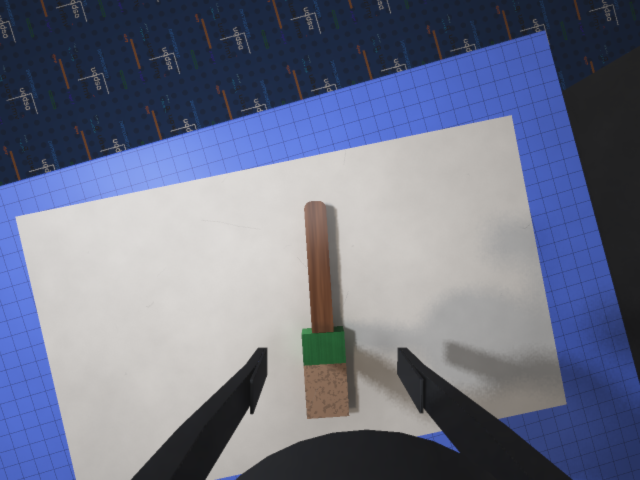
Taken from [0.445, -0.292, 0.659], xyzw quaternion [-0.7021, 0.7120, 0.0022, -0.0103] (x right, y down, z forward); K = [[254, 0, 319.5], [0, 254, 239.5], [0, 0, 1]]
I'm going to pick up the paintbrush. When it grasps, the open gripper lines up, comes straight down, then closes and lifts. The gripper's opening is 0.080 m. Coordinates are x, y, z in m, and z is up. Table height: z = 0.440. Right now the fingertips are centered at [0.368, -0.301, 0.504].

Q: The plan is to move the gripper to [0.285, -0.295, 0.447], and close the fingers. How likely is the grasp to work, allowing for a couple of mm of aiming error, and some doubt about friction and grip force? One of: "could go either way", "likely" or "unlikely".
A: unlikely
